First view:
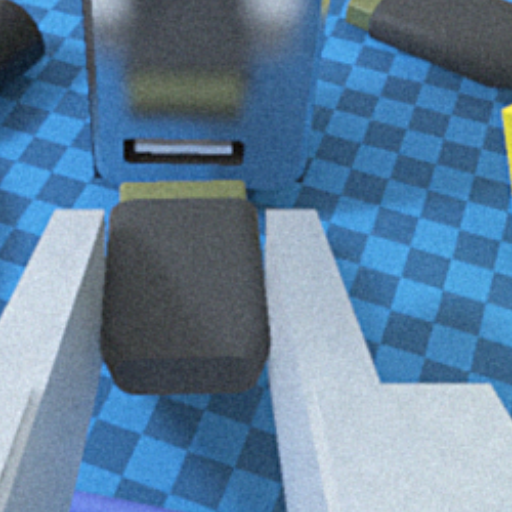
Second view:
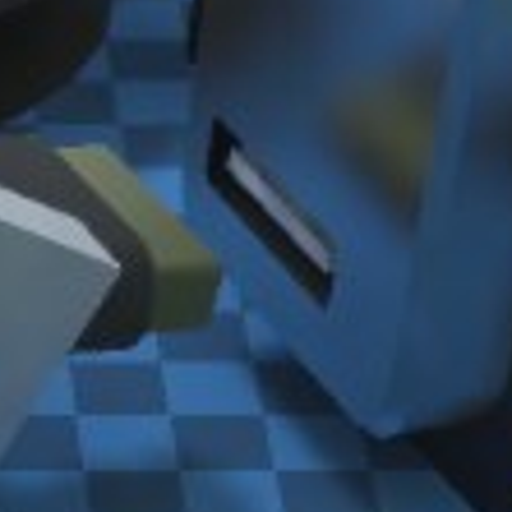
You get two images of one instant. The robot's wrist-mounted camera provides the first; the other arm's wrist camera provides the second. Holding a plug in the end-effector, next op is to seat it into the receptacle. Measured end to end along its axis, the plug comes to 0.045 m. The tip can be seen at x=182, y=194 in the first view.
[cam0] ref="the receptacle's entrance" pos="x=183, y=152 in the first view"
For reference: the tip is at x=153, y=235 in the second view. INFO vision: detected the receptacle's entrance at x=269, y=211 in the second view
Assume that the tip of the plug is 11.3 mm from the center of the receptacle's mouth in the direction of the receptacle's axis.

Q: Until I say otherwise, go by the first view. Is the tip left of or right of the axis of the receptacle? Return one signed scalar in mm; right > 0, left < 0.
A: 0.0

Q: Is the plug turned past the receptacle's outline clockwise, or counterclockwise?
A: counterclockwise

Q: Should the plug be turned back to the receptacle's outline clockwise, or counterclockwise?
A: clockwise

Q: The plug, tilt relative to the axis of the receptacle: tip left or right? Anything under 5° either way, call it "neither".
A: neither

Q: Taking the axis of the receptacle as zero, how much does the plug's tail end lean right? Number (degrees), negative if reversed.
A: 1

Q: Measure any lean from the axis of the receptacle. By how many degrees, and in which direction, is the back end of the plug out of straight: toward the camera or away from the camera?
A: 10°, toward the camera

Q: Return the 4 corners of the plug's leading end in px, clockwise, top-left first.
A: x=119, y=181, x=245, y=179, x=244, y=207, x=121, y=209

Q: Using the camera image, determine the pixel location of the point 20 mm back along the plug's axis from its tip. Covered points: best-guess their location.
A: x=184, y=265

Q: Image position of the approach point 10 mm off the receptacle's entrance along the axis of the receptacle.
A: x=183, y=189

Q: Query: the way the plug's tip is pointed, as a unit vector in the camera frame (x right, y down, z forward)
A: [-0.03, -0.62, 0.79]

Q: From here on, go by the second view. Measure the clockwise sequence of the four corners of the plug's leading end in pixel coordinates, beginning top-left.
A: x=101, y=140, x=227, y=265, x=208, y=334, x=84, y=207

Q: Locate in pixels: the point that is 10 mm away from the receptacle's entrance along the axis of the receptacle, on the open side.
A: x=167, y=233

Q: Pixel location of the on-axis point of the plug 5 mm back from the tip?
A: x=104, y=238

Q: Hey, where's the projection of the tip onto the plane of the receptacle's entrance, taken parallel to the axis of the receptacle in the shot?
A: x=269, y=210

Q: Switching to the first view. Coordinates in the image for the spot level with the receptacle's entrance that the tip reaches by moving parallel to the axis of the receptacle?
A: x=183, y=151

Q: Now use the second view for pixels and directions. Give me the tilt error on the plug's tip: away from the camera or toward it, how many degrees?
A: Away from the camera, 7°

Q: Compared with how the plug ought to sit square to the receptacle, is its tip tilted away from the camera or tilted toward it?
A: Away from the camera

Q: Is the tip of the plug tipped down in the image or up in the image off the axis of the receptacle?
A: Down

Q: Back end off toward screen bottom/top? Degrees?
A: Toward screen top, 7°
